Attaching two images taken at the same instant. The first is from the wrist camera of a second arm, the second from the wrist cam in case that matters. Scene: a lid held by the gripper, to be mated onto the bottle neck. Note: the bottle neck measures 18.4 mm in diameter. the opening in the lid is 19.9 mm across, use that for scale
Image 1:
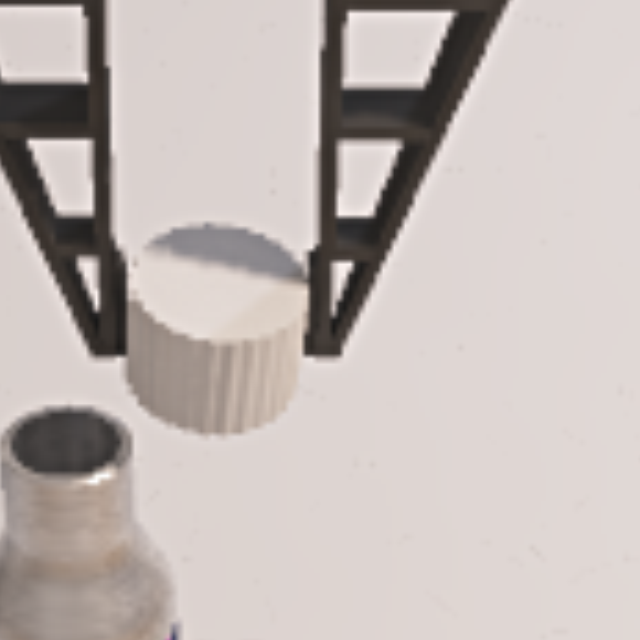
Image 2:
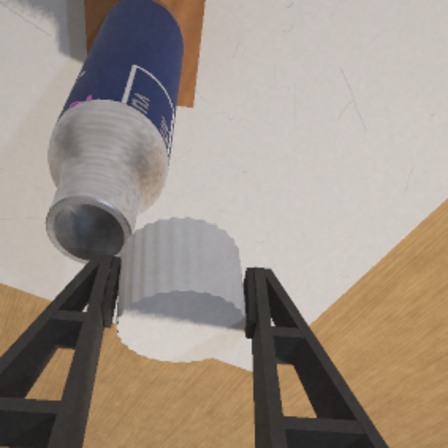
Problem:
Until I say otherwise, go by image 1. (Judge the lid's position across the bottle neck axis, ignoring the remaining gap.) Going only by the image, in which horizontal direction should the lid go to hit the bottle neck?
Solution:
Leftward

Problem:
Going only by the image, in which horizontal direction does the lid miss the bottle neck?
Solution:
Rightward

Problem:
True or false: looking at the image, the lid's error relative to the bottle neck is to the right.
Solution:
True

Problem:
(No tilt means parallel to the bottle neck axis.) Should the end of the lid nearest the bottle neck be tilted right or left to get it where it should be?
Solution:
right

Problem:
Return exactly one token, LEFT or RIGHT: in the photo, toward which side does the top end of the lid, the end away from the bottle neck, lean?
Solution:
RIGHT

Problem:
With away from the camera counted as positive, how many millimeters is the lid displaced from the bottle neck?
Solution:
1.9 mm

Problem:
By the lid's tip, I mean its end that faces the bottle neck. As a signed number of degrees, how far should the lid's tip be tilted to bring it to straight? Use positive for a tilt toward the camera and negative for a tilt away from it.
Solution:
+8°
